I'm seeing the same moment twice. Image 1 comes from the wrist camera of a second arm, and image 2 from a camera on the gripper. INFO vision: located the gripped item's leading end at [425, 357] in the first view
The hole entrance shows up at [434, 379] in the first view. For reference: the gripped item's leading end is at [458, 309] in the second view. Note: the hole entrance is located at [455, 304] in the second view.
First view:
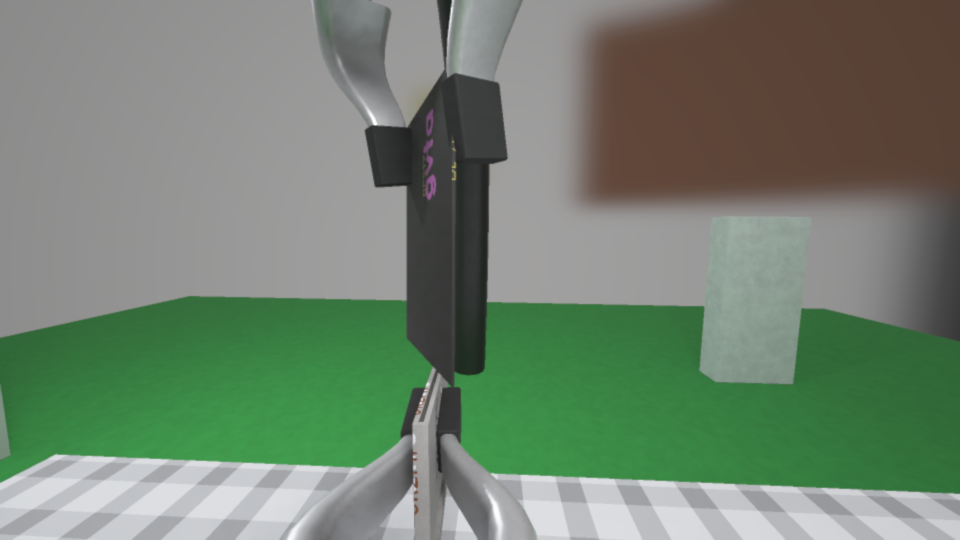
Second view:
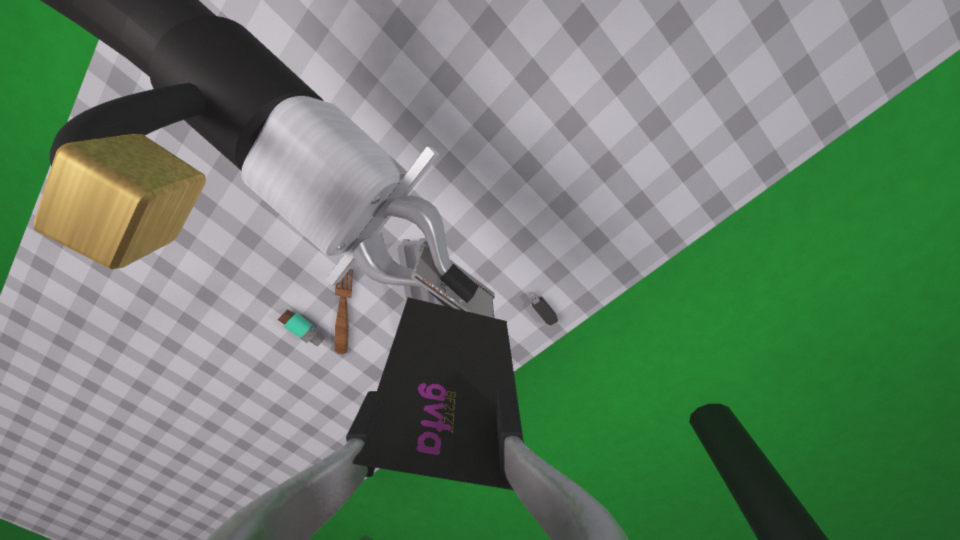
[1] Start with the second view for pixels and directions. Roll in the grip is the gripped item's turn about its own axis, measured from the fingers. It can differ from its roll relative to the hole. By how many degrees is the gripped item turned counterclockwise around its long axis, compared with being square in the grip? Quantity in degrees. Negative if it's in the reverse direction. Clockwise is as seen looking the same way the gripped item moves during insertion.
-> -18
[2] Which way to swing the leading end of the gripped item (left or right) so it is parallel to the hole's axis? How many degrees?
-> 0°
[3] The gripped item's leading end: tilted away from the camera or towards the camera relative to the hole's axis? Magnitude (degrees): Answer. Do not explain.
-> 1° towards
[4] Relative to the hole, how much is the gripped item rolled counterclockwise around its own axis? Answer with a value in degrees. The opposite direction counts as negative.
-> 24
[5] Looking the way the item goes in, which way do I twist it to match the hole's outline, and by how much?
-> Clockwise, 24°
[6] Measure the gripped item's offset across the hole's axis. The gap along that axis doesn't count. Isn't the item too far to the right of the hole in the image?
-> Yes
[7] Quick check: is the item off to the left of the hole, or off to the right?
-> It's off to the right.
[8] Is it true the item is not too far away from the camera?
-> Yes
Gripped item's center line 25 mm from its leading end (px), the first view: [425, 283]
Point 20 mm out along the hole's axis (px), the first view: [433, 321]
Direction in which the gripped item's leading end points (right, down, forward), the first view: [-0.01, 1.00, 0.03]
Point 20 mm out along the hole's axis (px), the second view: [452, 327]
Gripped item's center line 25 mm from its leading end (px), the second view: [455, 341]
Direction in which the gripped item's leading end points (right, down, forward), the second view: [-0.01, -0.45, 0.89]
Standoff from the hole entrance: 8 mm
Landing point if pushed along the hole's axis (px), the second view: [458, 301]
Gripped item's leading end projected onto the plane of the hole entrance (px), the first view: [425, 379]
